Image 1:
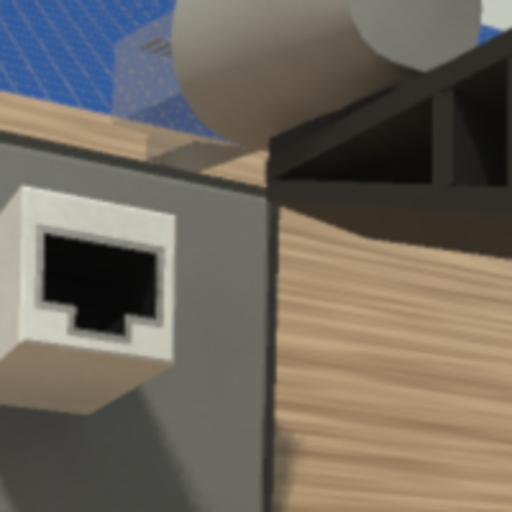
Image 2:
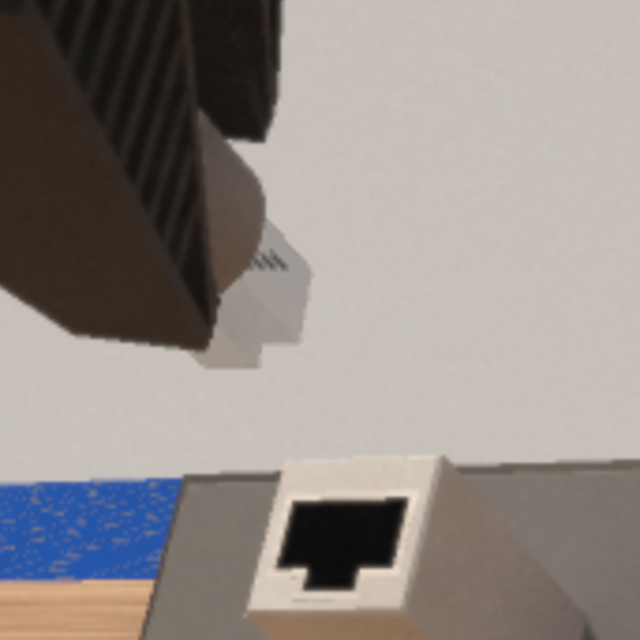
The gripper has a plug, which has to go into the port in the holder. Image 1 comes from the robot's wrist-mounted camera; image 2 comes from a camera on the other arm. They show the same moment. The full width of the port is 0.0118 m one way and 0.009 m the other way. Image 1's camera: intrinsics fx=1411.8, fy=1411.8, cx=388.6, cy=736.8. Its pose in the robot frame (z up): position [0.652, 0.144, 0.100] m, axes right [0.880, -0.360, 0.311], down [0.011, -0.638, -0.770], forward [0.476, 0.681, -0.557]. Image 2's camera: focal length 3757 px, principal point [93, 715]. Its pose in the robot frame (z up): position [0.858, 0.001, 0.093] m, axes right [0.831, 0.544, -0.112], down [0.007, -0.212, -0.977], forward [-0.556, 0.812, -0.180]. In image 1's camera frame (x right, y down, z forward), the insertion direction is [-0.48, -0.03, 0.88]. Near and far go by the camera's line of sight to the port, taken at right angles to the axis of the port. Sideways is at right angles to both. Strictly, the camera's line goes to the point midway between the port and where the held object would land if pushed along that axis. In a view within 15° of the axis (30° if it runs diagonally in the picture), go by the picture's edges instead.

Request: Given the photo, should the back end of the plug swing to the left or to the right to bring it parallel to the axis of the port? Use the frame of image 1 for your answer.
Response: left

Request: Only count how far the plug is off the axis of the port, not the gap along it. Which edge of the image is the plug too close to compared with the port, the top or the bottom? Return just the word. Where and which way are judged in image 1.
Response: top

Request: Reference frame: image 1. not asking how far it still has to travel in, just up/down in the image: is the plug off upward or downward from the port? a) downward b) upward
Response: b

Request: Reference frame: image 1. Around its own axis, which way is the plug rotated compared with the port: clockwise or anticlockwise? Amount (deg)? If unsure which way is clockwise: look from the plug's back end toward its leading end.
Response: anticlockwise, 0.7 degrees

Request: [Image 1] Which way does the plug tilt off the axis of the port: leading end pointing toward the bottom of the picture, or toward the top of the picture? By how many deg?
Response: up, 7.2 degrees

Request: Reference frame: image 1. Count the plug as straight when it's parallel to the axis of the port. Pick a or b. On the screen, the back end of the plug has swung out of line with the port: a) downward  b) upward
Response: a

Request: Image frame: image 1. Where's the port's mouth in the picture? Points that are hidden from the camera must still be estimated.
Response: [101, 276]

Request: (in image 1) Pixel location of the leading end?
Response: [173, 101]

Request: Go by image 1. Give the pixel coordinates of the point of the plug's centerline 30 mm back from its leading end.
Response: [370, 13]

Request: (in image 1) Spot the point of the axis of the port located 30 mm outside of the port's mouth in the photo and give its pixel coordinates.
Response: [208, 184]

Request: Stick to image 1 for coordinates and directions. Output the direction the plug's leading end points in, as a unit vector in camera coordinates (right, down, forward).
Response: [-0.58, -0.15, 0.80]

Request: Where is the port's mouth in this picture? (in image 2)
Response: [342, 533]

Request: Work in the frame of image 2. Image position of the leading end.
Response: [243, 308]

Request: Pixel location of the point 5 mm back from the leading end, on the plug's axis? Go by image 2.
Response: [220, 283]

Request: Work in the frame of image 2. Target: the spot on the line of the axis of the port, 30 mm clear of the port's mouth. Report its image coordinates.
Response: [176, 360]

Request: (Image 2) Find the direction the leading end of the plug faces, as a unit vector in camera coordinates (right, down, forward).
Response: [0.41, 0.31, 0.86]

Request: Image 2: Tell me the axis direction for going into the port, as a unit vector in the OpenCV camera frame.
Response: [0.50, 0.43, 0.75]

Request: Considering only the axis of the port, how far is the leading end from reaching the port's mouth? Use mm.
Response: 22.2 mm

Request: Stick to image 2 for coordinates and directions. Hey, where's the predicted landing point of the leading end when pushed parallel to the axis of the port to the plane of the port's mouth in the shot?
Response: [361, 437]

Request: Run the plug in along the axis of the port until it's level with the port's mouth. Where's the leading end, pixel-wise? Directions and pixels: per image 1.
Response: [98, 181]

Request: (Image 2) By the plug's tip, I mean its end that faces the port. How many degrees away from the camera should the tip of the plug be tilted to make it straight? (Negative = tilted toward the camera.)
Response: -10.4°

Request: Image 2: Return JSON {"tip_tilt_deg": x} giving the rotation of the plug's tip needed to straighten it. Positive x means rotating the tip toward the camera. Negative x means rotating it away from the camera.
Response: {"tip_tilt_deg": 10.4}
